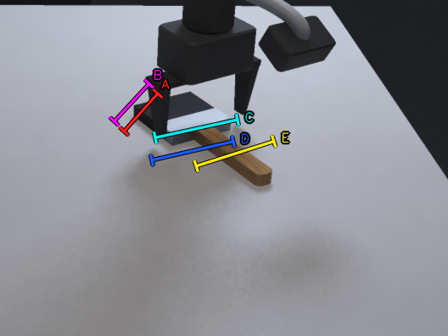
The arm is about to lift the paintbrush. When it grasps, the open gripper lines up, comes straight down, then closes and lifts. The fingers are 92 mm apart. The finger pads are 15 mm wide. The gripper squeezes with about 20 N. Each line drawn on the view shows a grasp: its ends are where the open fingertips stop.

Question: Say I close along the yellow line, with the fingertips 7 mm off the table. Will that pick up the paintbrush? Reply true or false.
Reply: true
